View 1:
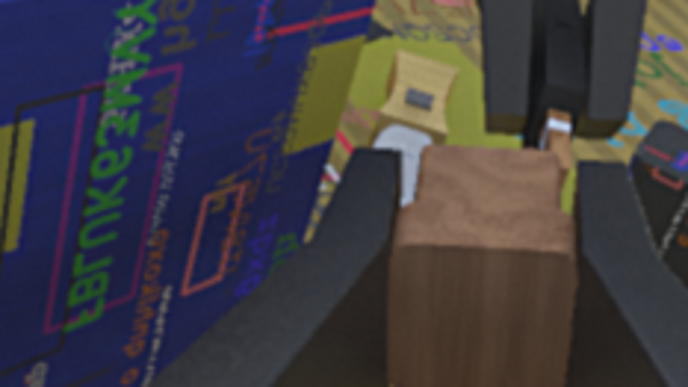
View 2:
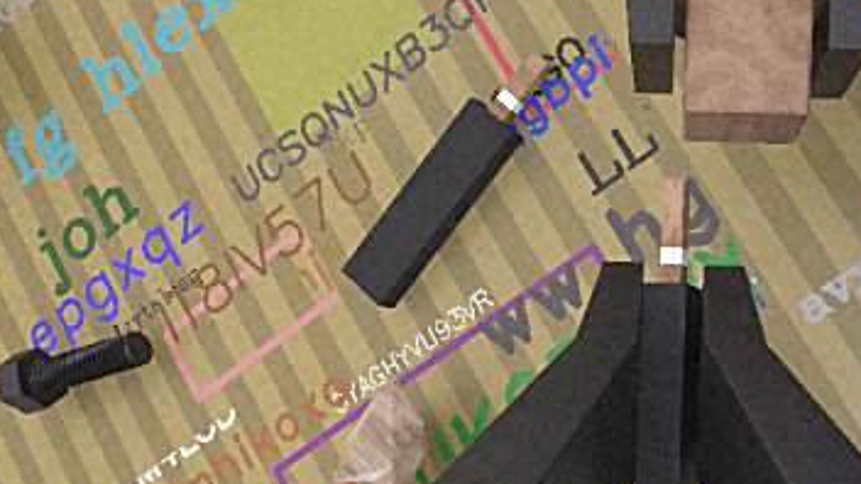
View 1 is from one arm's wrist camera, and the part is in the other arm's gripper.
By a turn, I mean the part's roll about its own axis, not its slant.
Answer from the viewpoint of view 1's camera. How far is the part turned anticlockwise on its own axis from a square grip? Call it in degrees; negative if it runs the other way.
-13
